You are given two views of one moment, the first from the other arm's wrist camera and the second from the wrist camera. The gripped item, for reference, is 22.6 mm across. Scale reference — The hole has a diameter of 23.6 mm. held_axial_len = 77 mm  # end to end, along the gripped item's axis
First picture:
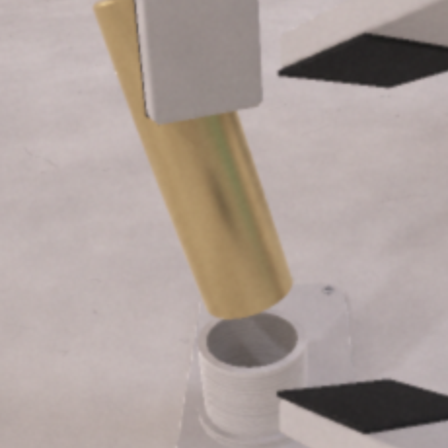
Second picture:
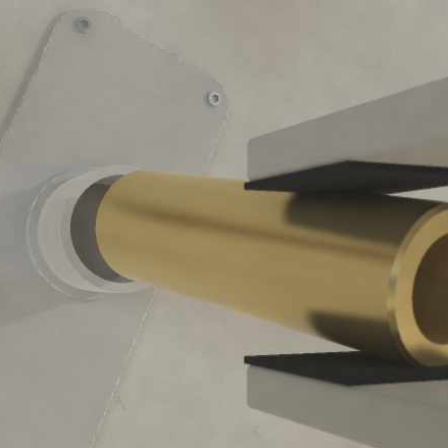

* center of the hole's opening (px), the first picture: (251, 338)
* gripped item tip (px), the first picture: (248, 292)
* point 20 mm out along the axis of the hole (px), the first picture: (247, 272)
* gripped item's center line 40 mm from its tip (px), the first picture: (195, 144)
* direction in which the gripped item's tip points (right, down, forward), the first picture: [0.29, 0.87, 0.40]
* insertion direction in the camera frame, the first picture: [0.04, 0.88, 0.47]
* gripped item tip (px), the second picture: (145, 225)
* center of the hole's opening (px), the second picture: (123, 228)
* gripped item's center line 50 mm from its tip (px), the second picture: (311, 259)
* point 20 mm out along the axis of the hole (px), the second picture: (155, 224)
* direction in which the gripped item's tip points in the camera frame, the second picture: [-0.60, -0.13, 0.79]
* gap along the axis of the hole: 14.4 mm
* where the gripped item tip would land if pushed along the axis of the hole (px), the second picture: (123, 228)
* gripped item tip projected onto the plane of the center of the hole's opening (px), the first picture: (251, 338)
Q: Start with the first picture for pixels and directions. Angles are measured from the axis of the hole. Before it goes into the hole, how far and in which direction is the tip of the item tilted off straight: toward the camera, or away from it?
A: 4° toward the camera
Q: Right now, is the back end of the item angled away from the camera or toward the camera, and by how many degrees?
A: Away from the camera, 4 degrees
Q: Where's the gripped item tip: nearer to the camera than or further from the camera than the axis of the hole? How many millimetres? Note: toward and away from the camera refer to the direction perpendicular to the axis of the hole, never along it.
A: 0.0 mm
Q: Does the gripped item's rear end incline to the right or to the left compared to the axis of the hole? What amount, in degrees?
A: left, 14 degrees
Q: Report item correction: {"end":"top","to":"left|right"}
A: {"end":"top","to":"right"}
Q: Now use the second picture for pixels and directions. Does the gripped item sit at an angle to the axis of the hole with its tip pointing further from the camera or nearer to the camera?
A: nearer
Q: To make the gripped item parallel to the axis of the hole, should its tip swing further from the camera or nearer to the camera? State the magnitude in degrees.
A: further, 11 degrees
